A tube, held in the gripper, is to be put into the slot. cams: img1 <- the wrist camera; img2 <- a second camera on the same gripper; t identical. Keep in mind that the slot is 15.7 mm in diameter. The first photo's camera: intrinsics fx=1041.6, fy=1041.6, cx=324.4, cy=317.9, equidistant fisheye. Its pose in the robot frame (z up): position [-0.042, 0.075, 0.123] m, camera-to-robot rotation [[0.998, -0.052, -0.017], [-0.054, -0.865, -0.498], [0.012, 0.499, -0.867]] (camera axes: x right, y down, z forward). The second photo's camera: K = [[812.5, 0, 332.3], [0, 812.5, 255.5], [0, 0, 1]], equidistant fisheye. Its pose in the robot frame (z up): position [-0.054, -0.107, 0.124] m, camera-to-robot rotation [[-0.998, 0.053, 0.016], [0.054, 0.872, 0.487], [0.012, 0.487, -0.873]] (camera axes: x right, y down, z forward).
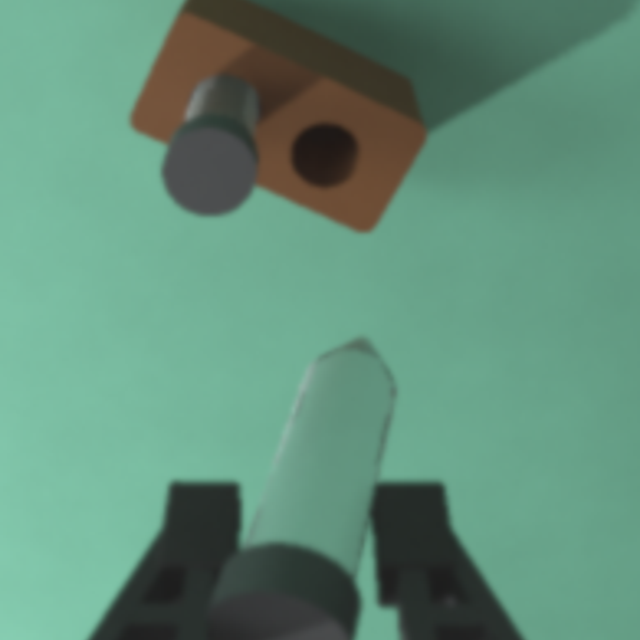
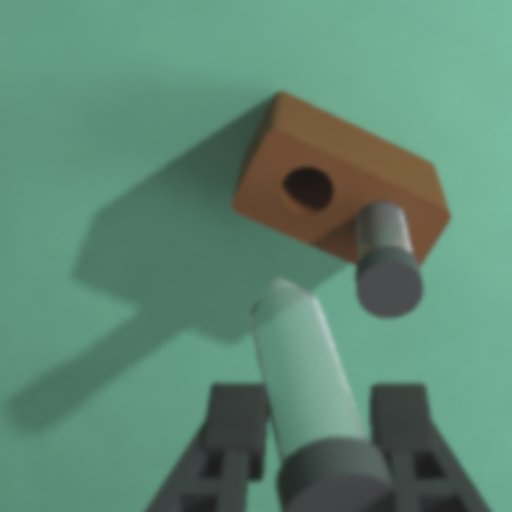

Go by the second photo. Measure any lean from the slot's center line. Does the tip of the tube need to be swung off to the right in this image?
Yes.
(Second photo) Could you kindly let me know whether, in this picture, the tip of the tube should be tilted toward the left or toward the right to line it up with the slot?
The tip should be tilted toward the right.
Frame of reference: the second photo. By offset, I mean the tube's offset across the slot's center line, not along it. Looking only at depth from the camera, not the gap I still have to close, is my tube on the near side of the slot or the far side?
It's on the near side.
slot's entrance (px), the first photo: (325,155)
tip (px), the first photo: (362,346)
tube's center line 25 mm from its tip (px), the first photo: (337,432)
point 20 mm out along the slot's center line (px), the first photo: (326,190)
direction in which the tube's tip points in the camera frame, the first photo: [0.18, -0.49, 0.85]
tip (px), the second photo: (276,284)
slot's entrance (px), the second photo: (307,190)
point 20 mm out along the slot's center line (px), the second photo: (306,221)
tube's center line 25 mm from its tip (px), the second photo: (295,351)
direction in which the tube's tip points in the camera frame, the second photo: [-0.20, -0.48, 0.85]
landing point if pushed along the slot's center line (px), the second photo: (288,164)
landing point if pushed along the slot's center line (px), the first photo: (349,190)
